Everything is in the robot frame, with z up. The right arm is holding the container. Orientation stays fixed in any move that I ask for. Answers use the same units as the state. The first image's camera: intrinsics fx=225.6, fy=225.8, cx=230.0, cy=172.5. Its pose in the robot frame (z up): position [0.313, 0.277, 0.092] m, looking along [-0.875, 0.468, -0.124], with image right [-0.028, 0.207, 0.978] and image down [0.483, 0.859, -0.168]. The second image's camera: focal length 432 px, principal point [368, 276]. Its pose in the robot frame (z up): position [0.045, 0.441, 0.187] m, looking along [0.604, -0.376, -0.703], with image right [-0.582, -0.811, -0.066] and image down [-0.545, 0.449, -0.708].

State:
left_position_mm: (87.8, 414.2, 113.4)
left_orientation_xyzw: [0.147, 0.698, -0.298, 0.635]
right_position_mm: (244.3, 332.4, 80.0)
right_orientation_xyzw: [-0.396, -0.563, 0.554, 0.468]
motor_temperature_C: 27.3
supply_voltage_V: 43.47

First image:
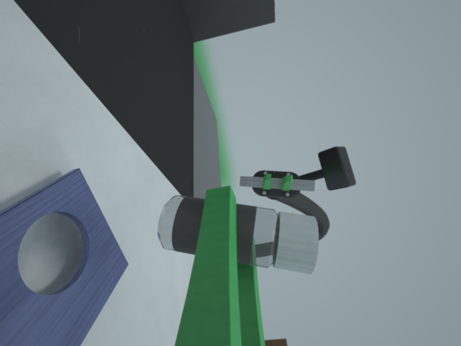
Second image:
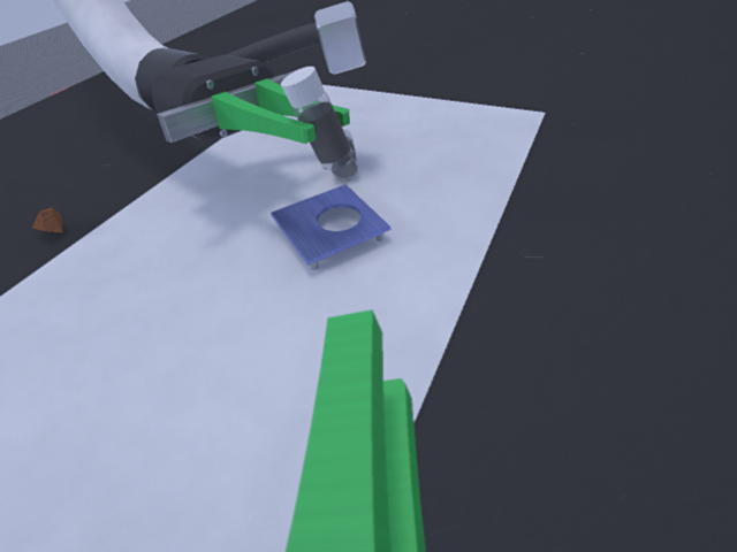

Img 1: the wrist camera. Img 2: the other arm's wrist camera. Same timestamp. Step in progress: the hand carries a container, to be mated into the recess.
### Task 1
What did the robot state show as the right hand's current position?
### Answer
(244.3, 332.4, 80.0)
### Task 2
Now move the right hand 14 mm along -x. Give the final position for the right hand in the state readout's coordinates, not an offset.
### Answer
(230.3, 332.4, 80.0)
